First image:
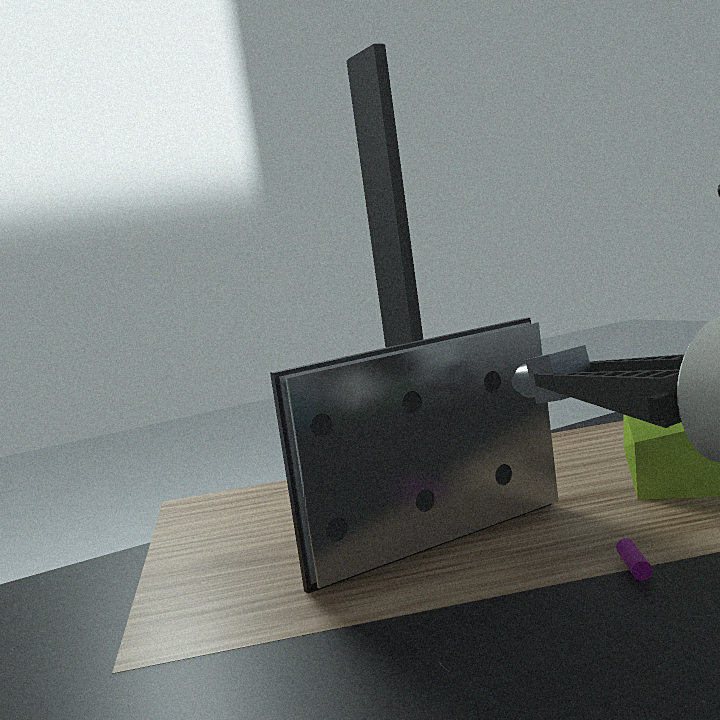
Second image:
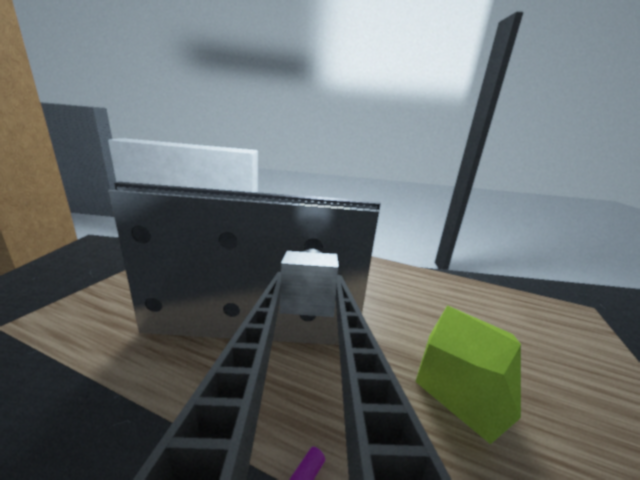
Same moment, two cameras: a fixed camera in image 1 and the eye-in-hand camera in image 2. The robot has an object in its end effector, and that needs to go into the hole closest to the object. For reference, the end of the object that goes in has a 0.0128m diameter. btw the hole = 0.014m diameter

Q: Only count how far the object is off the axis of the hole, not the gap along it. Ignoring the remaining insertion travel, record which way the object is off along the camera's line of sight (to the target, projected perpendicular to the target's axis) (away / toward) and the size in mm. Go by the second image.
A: Toward, 1.7 mm
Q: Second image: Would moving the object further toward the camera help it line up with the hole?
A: No
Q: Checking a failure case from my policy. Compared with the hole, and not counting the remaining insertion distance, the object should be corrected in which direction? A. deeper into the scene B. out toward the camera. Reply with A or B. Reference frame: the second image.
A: A
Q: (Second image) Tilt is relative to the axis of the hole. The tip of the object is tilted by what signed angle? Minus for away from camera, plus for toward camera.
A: -11°
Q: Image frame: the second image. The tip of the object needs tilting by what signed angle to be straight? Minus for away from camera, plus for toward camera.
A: +11°
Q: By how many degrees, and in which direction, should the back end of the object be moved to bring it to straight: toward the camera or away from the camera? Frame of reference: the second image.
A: 11°, away from the camera
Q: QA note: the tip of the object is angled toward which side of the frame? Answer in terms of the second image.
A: Right
